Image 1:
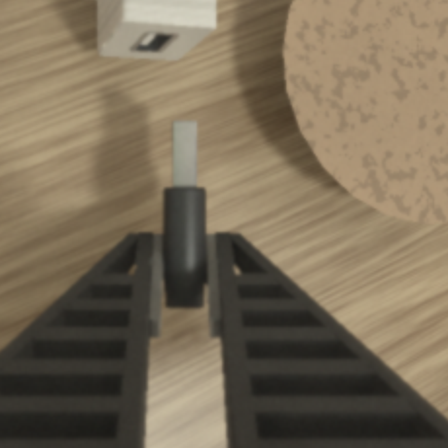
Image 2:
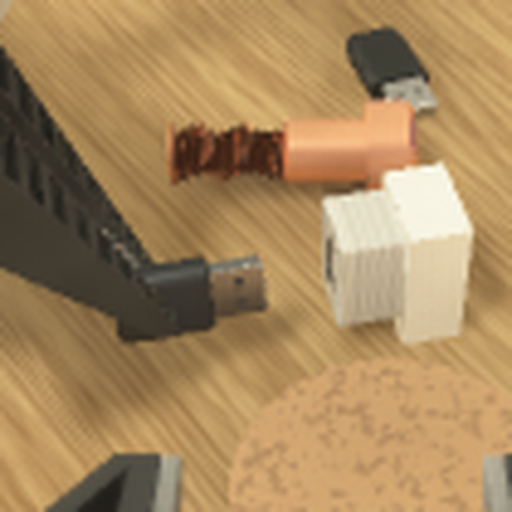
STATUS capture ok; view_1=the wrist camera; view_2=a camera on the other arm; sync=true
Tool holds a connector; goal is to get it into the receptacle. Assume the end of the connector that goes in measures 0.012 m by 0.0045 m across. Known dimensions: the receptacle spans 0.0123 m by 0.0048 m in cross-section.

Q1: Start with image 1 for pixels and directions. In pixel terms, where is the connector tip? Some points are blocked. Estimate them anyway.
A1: (184,125)
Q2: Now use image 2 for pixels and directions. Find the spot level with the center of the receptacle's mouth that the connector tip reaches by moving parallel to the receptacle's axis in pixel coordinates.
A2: (336,270)
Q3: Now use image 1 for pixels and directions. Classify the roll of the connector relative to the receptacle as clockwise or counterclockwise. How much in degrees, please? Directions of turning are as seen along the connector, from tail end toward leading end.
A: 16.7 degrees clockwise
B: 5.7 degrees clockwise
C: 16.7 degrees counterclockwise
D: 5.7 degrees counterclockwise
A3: C
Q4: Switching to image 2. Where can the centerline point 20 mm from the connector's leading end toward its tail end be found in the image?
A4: (174,299)
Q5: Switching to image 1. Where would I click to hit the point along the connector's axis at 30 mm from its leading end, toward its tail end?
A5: (184,286)
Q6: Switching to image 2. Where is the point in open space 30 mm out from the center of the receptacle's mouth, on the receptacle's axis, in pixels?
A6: (199,285)
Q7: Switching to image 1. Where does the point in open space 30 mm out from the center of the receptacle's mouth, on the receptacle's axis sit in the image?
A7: (154,197)
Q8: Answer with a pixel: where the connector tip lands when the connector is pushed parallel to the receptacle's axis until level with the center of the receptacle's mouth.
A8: (183,40)
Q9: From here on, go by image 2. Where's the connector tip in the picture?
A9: (263,282)
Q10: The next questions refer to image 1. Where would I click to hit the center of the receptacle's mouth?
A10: (153,42)
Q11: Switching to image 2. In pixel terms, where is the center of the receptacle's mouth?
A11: (330,263)
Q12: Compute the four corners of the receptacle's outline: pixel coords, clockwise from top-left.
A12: (328,237), (333,252), (332,289), (327,274)
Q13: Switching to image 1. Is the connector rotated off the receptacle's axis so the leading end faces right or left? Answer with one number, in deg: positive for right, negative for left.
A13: 0.7
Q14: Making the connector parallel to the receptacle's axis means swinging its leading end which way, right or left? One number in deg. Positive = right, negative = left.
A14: -0.7
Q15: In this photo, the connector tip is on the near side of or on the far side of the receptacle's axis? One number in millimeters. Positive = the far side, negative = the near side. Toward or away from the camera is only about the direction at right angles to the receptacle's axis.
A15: -1.6
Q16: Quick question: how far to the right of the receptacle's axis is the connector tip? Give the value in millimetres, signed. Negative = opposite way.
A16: 5.8
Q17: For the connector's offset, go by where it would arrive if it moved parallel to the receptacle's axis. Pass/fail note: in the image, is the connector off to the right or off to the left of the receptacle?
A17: Off to the right
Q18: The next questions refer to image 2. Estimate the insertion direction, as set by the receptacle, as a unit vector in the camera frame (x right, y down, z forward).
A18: [0.97, -0.16, 0.17]
